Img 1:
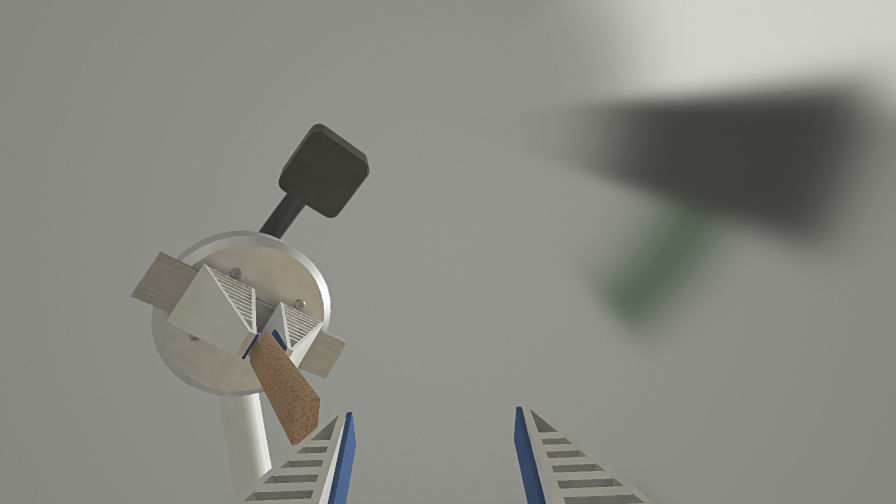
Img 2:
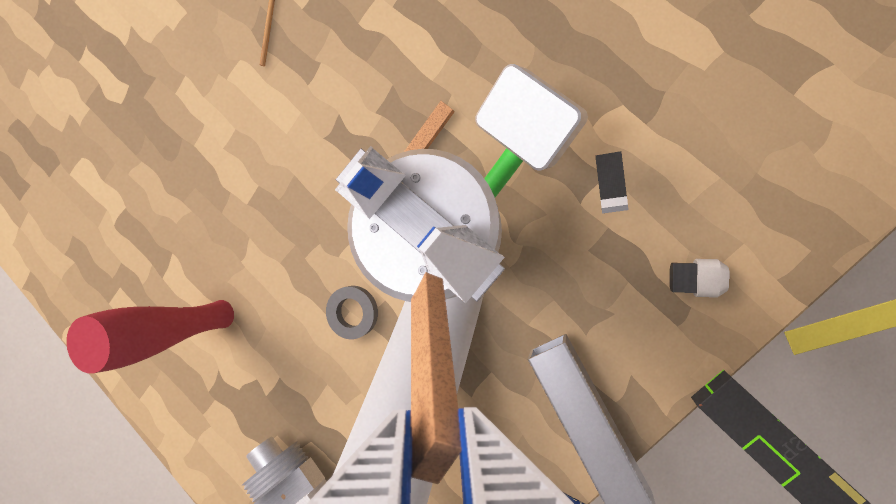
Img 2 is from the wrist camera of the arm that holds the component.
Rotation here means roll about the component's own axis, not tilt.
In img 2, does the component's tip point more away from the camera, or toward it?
away

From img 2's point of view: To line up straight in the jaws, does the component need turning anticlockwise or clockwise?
anticlockwise

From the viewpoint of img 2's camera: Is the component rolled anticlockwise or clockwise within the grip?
clockwise

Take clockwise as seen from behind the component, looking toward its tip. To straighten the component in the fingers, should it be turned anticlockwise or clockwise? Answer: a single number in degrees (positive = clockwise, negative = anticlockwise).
-26

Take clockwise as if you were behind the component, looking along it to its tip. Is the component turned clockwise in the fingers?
yes
